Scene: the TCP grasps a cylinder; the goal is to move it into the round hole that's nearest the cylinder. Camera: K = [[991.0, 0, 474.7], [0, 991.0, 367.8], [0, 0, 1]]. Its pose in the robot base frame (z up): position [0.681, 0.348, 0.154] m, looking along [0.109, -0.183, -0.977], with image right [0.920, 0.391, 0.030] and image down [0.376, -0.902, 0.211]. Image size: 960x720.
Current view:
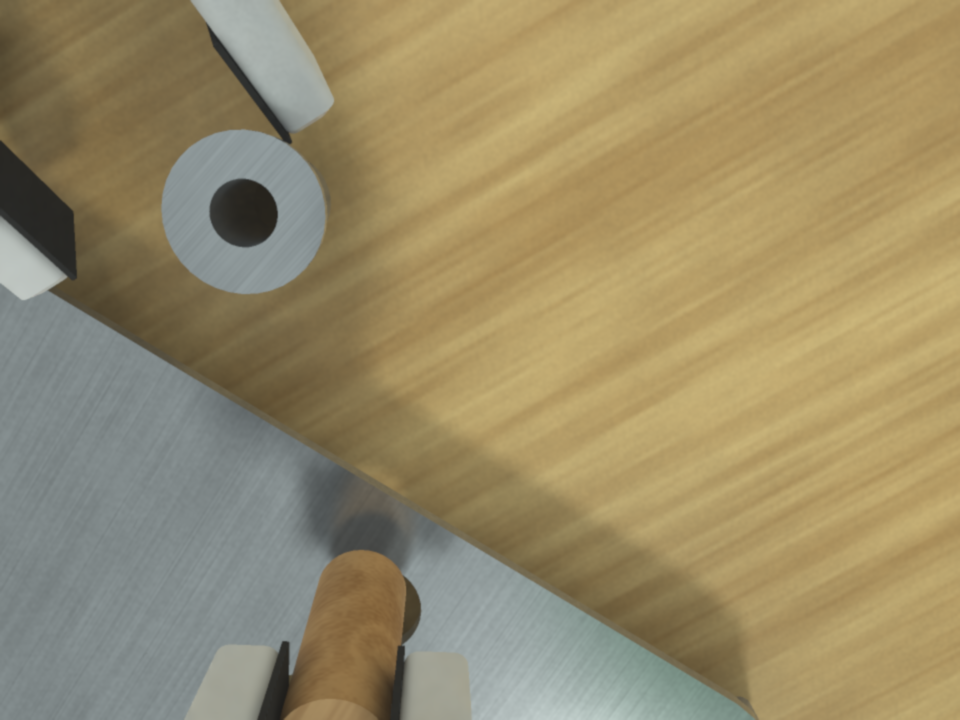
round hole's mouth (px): (373,610)
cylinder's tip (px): (362,590)
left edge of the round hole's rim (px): (326,602)
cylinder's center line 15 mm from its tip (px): (350,650)
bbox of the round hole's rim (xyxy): [326, 565, 421, 653]
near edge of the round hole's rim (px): (381,566)
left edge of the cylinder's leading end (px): (318,583)
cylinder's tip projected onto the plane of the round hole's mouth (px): (366,569)

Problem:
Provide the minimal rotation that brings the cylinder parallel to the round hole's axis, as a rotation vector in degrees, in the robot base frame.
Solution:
[-3, -1, 0]

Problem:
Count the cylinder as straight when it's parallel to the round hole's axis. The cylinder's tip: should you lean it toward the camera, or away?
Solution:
away

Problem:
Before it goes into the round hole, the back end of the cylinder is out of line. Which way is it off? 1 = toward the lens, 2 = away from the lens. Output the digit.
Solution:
2

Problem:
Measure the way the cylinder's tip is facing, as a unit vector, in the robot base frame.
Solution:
[-0.01, 0.05, -1.00]

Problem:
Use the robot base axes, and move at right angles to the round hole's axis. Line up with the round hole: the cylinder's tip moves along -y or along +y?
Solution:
-y

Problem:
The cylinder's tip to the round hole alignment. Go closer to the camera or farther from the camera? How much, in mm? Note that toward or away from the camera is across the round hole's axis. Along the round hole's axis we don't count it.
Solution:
6 mm farther

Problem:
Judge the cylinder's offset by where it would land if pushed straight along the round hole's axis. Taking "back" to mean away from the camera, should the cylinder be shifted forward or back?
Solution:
back
